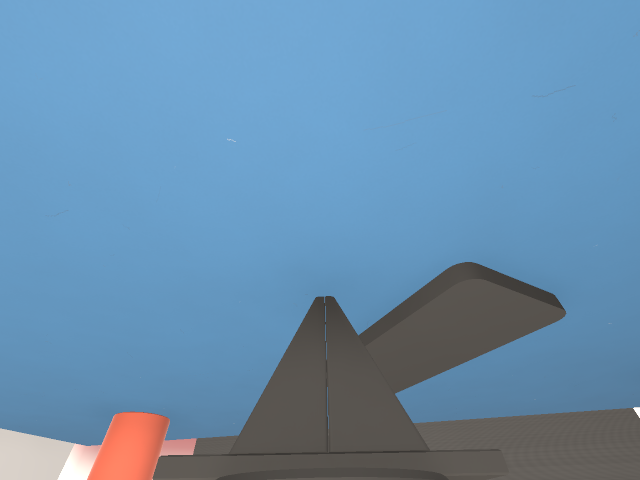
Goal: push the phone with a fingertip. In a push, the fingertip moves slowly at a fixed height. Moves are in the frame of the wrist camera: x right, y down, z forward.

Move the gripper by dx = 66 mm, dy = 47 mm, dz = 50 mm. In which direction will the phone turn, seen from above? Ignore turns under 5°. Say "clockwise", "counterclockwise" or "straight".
straight
